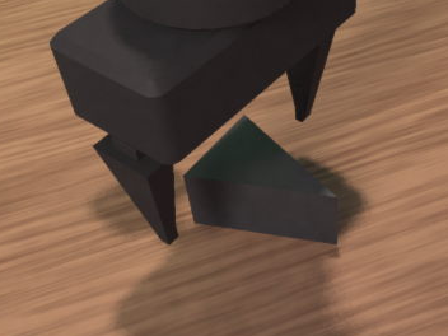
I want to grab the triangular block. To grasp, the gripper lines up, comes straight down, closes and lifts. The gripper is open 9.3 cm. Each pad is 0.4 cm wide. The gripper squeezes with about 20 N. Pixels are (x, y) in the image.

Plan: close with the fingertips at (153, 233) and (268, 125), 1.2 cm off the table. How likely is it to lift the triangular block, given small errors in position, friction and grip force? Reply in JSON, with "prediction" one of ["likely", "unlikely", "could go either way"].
{"prediction": "could go either way"}
